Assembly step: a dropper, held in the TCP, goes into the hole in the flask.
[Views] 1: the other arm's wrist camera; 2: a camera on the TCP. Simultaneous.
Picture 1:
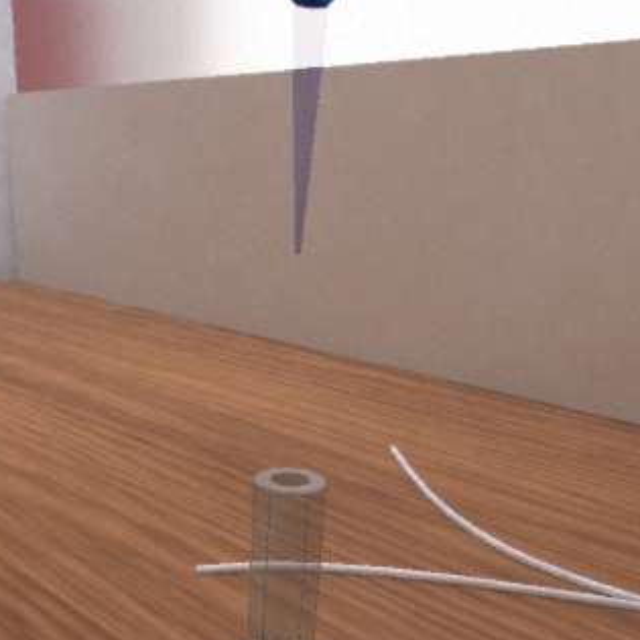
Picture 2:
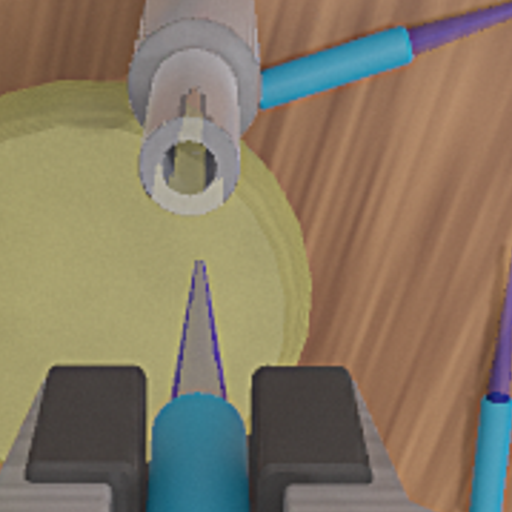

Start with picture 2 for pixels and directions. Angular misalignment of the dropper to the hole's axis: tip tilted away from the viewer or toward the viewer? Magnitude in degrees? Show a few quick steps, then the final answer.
Tip at x=199, y=264
50 mm back along its center line: x=198, y=478
If it were straight, that would be at x=190, y=483
The difference has a component of 5.0 px toward the viewer
At about 9.99 px/mm, that's 5.0 / 9.99 = 0.5 mm
Its back end leans asin(0.5 / 50) = 1° that way, so its tip points away from the viewer
=> away, 1 degree
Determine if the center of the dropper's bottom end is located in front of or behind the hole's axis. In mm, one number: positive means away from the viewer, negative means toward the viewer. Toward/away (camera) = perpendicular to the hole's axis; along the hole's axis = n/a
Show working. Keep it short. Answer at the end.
Picture 2: tip at x=199, y=264, hole at x=189, y=168
Picture 1: tip at x=297, y=253, hole at x=290, y=479
Let g be the gap along the axis, d the offset away from picture 2's camera, and s the offset to the right in picture 2
s ≈ 2.1 mm
In picture 2 it looks 11.0 mm out along the axis: 0.31 g + 0.95 d - 0.02 s = 11.0
In picture 1 it looks 42.9 mm out along the axis: 0.94 g - 0.18 d + 0.29 s = 42.9
Solving: g = 44.4 mm, d = -2.9 mm
=> -2.9
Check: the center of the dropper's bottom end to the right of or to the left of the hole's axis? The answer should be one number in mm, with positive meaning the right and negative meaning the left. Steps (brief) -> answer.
Tip at x=199, y=264, hole at x=189, y=168
Gap along the axis ≈ 44.5 mm
Pushed straight in, it lands at x=204, y=151
Its miss has a component of 14.4 px to the right
Scale that way ≈ 6.77 px/mm
Offset = 14.4 / 6.77 = 2.1 mm
=> 2.1
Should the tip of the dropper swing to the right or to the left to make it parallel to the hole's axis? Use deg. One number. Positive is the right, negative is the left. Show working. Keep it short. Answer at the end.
Tip at x=199, y=264
50 mm back along its center line: x=198, y=478
If it were straight, that would be at x=190, y=483
The difference has a component of 7.0 px to the right
At about 11.66 px/mm, that's 7.0 / 11.66 = 0.6 mm
Its back end leans asin(0.6 / 50) = 1° that way, so its tip points to the left
=> 1
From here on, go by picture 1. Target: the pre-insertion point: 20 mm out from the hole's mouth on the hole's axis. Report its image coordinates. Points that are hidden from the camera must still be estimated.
x=296, y=384
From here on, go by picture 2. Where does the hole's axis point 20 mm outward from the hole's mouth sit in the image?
x=185, y=214
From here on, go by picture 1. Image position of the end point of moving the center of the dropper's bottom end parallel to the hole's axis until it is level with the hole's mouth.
x=285, y=473
